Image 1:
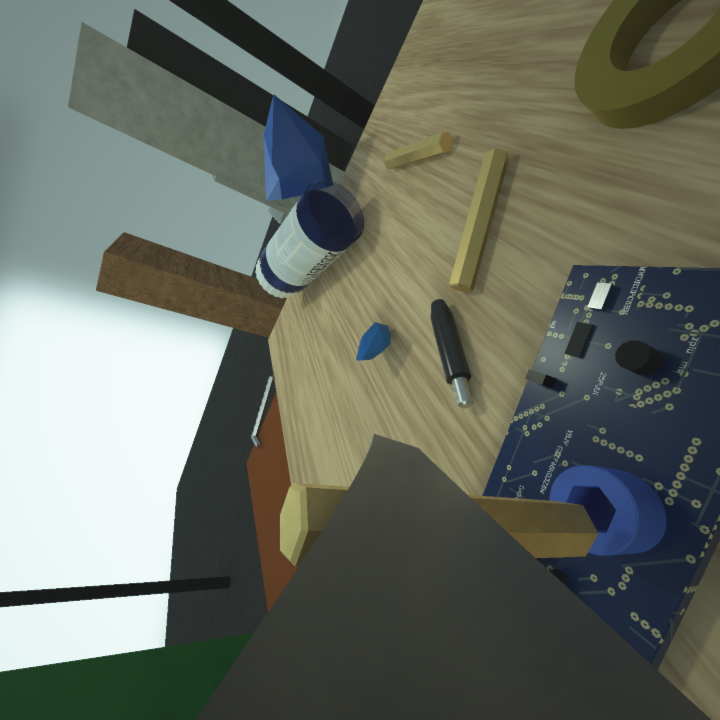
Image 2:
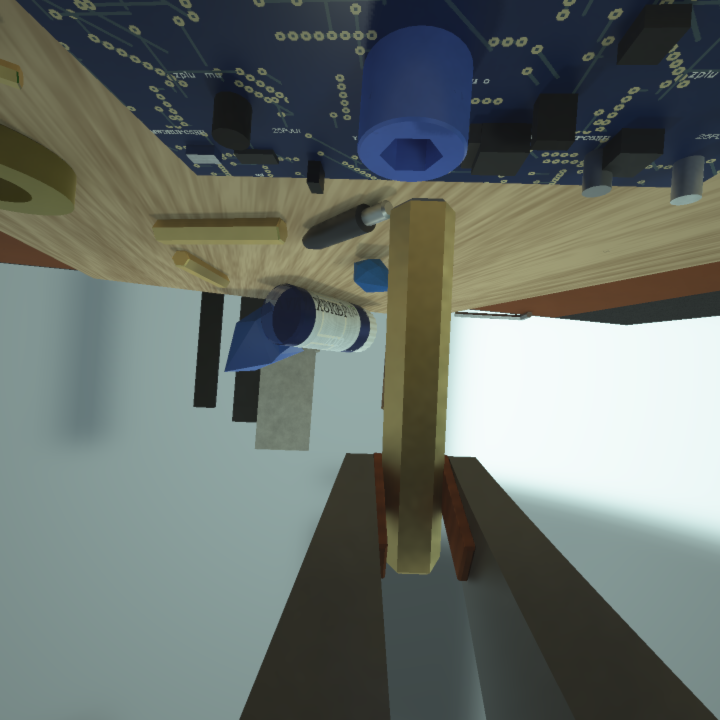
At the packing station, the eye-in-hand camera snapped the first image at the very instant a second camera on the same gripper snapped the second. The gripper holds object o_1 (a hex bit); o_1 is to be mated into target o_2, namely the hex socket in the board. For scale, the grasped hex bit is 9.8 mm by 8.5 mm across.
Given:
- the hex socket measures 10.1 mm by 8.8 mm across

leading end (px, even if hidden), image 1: [572, 527]
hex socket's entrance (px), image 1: [588, 508]
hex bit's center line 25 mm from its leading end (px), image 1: [473, 525]
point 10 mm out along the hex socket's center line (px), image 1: [561, 507]
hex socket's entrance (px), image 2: [411, 155]
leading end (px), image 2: [423, 207]
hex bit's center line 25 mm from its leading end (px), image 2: [416, 372]
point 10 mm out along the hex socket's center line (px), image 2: [406, 218]
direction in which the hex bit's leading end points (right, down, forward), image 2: [0.03, -1.00, -0.07]
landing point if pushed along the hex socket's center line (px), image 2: [427, 145]
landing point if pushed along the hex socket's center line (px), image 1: [598, 527]

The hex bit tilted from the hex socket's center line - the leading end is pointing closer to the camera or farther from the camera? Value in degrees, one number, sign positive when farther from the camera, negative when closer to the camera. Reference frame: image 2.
-4

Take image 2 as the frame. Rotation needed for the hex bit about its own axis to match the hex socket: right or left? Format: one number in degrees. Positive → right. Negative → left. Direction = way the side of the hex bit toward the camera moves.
-5

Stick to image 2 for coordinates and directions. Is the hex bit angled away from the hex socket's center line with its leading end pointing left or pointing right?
left

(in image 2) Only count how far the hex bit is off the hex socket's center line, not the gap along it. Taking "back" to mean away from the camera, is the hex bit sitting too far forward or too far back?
too far forward

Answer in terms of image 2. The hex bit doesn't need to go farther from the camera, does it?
Yes, it does.

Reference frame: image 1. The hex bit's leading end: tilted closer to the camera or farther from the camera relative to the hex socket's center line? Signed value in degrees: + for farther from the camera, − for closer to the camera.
-5

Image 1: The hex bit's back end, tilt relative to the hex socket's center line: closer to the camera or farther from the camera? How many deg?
5° farther
